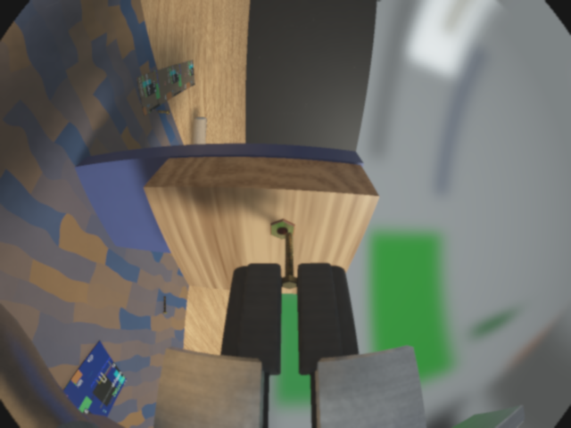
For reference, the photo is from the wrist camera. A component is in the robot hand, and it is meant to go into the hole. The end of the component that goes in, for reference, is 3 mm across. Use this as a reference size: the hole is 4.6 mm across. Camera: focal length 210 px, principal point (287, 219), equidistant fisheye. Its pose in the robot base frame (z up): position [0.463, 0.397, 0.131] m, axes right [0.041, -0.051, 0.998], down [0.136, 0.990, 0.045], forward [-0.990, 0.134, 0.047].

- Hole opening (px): (282, 230)
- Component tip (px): (289, 234)
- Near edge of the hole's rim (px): (282, 226)
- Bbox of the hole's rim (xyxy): [276, 226, 288, 235]
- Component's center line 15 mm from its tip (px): (289, 268)
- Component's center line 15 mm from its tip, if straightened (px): (289, 267)
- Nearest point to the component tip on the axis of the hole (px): (282, 236)
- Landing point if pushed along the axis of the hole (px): (289, 229)
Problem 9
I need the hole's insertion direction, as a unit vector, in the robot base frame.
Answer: [-0.83, -0.56, 0.00]
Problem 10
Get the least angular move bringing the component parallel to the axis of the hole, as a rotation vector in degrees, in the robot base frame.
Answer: [0, 0, -1]
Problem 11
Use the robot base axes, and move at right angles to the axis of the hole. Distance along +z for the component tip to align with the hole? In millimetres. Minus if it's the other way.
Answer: -2
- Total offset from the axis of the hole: 3 mm
